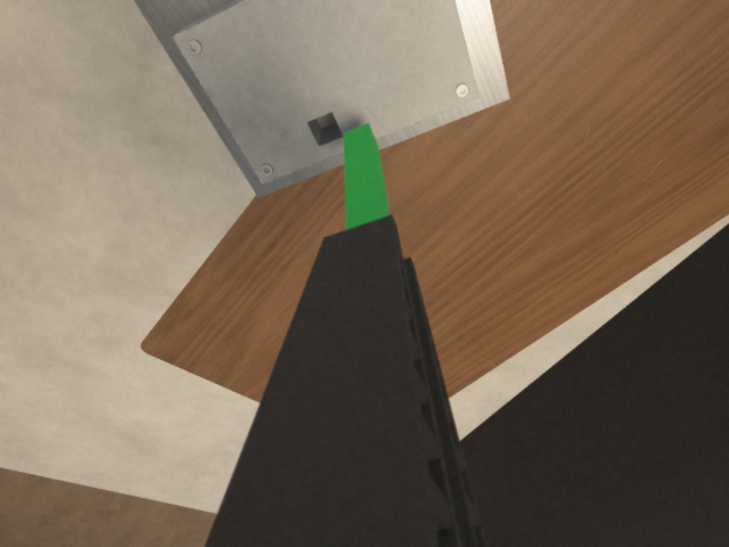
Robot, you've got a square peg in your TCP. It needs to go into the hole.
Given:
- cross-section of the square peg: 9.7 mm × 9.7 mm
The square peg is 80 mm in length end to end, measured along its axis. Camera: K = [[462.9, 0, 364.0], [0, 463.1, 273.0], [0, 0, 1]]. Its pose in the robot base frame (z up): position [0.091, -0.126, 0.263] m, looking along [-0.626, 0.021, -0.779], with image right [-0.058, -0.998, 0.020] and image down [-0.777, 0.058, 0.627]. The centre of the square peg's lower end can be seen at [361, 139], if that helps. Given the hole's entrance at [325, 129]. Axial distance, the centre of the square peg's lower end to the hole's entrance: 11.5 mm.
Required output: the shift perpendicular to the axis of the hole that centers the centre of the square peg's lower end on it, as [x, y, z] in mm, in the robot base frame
[0.2, 13.6, 0.0]

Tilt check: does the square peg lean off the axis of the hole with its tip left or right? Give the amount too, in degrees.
left, 1 degree
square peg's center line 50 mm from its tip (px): [368, 208]

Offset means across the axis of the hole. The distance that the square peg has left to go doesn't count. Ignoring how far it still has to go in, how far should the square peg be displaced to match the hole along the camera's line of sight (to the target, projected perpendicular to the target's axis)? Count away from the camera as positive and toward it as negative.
+1.5 mm

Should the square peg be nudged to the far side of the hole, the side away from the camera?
Yes
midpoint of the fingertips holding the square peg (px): [370, 252]
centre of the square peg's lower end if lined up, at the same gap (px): [323, 141]
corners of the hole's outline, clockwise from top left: [306, 122], [332, 111], [343, 136], [318, 146]
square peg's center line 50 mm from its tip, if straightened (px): [363, 212]

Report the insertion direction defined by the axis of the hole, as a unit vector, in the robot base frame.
[0.00, 0.00, -1.00]
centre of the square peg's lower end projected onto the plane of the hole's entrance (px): [360, 127]

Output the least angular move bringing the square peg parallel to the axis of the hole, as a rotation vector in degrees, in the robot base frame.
[-1, -1, 0]
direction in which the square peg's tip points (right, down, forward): [-0.04, -0.61, 0.79]
